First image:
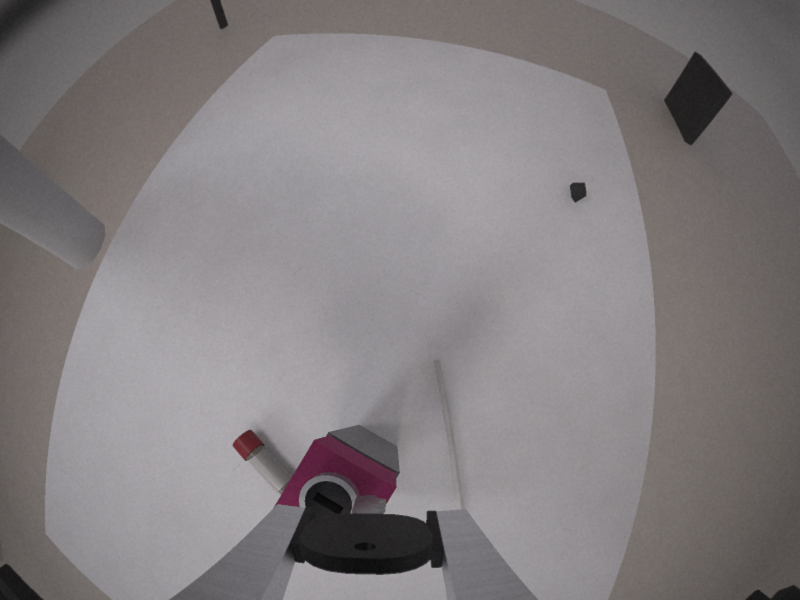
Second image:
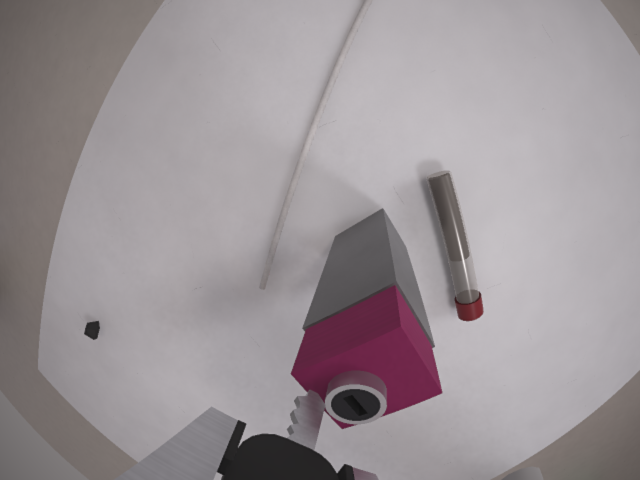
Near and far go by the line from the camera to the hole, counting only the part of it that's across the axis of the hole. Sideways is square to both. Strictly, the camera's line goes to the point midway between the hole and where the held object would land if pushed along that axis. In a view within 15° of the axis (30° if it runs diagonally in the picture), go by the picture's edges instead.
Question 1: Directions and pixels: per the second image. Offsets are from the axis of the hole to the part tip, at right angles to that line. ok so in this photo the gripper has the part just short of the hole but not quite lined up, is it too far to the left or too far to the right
too far to the left

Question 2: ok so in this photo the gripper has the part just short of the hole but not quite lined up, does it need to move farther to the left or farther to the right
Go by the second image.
farther to the right

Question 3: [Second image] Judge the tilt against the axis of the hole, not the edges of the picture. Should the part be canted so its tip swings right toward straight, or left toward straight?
Left

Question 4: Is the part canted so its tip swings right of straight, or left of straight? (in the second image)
Right

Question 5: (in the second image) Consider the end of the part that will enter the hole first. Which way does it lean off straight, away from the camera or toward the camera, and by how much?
Away from the camera, 1.8°

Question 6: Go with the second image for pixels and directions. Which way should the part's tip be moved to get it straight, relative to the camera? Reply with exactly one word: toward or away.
toward

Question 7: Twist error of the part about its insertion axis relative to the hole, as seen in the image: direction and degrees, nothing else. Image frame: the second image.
counterclockwise 29.6°

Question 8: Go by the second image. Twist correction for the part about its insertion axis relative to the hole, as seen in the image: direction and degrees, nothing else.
clockwise 29.6°

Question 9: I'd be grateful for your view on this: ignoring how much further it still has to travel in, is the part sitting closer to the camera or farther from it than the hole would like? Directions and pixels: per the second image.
closer

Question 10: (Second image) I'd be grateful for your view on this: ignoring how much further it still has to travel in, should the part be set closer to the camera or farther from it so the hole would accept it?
farther

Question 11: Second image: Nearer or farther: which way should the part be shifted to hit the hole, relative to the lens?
Farther
